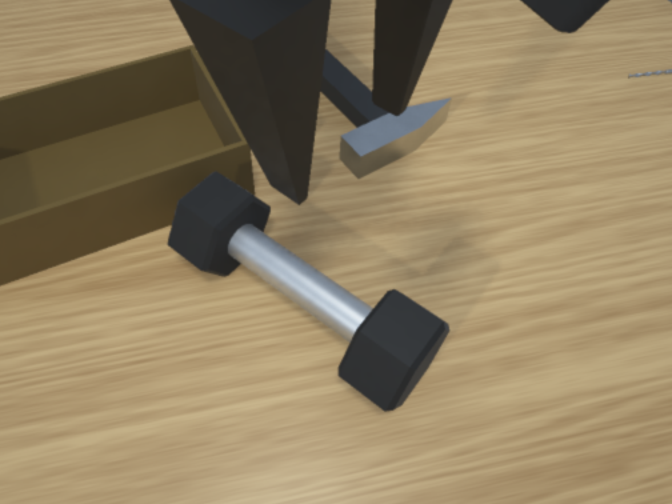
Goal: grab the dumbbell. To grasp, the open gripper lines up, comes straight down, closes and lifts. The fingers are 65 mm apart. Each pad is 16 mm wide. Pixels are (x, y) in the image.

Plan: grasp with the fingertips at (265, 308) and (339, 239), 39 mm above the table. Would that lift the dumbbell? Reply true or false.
false
